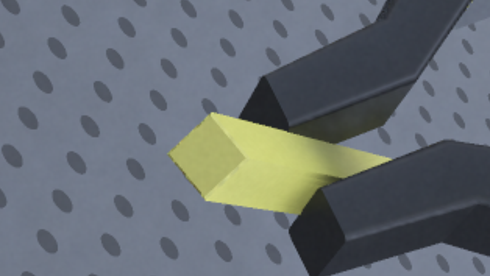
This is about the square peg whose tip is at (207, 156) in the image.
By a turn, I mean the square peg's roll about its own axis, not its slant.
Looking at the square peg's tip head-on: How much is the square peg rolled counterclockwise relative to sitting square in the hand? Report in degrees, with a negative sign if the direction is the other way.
13
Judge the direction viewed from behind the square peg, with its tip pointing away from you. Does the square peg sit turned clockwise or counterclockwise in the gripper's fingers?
clockwise
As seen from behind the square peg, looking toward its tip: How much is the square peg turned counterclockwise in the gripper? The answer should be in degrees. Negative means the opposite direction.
-13
